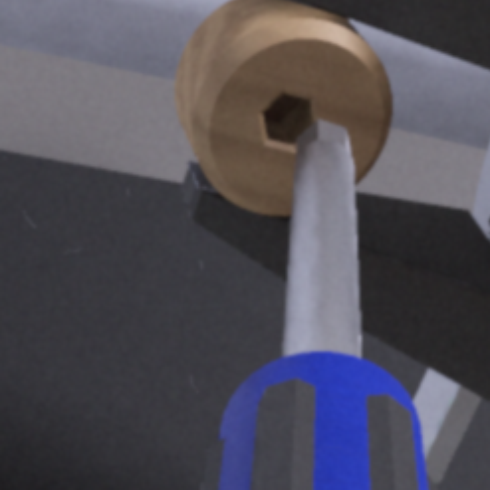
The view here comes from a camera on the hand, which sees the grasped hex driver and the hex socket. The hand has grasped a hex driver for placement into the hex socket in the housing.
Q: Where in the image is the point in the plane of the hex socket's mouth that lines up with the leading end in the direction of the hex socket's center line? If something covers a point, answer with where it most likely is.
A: (302, 111)
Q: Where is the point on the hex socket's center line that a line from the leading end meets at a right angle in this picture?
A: (311, 156)
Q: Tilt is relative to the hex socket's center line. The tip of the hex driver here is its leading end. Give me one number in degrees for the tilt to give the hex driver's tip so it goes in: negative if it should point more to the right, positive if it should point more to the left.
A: +16°
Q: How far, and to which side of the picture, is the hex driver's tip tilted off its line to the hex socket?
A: 16° to the right
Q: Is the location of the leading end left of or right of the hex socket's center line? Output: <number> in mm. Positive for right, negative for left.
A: 1.9
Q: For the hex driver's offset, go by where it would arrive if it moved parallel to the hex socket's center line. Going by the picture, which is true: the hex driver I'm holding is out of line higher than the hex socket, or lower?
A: higher
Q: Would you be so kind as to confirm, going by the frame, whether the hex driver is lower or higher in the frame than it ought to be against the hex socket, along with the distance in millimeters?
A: Higher, 1.5 mm
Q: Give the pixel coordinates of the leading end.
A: (324, 145)
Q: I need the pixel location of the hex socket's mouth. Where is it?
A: (290, 121)
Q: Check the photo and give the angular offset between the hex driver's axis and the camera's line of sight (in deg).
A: 18 deg
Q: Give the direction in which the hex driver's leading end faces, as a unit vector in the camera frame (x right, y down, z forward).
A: [0.05, -0.52, 0.86]
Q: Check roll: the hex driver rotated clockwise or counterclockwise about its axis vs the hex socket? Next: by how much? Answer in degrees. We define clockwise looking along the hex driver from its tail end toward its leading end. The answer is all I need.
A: counterclockwise, 2 deg
